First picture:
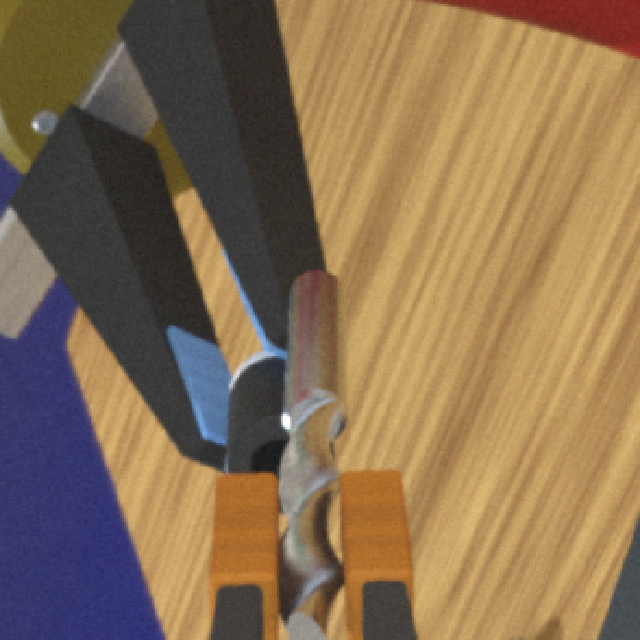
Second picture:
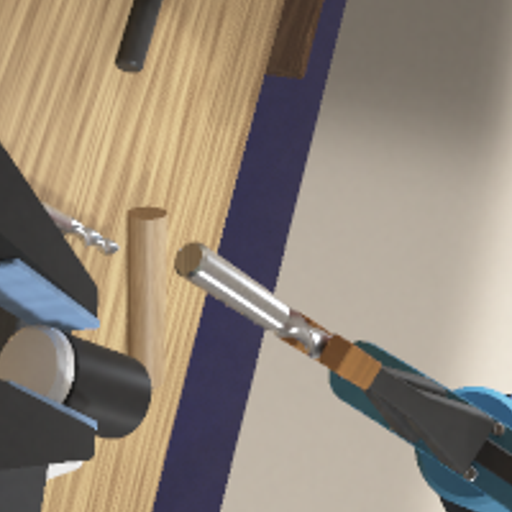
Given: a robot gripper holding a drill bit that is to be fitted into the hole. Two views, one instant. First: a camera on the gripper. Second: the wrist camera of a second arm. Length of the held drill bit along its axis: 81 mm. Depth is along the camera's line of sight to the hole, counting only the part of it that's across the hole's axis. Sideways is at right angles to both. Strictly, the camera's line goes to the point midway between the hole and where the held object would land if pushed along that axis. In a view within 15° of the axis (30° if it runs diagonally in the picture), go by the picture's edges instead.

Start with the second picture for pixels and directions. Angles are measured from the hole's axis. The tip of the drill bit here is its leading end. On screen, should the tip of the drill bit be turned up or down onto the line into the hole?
down
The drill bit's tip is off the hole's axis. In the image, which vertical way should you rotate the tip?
Down
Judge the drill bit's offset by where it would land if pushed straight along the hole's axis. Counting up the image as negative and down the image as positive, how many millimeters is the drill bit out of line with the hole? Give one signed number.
-29.0 mm
